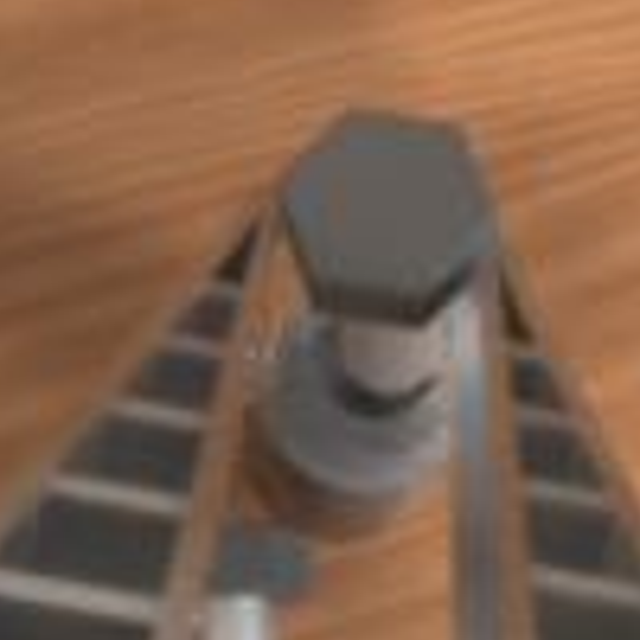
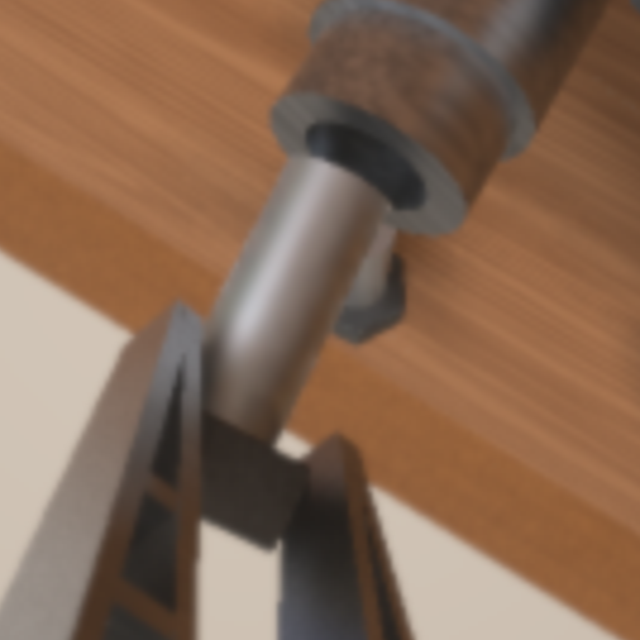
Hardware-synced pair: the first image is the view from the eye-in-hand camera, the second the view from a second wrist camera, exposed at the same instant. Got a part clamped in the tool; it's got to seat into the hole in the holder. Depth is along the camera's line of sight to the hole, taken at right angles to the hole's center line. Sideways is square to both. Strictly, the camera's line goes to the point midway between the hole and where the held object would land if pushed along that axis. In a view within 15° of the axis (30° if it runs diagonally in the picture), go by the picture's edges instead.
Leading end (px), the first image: (390, 346)
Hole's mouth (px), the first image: (376, 358)
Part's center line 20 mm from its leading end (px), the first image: (388, 275)
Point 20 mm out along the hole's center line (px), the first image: (397, 309)
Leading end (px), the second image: (338, 183)
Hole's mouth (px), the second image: (365, 167)
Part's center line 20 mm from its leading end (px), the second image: (258, 346)
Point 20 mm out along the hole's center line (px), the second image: (273, 314)
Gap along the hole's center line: 3 mm
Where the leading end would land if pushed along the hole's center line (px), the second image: (353, 160)
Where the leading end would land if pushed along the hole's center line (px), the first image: (387, 353)

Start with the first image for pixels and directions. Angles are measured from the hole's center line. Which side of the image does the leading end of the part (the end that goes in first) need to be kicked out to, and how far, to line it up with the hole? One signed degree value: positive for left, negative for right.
10°

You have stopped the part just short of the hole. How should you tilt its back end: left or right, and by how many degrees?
Right, 10°

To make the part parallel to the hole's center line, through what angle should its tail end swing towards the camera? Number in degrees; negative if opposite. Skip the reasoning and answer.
3

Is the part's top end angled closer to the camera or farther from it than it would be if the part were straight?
It's angled farther from the camera.

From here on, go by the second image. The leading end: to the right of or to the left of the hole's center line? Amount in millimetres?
Left, 2 mm

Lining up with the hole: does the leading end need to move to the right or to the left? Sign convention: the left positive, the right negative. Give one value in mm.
-2
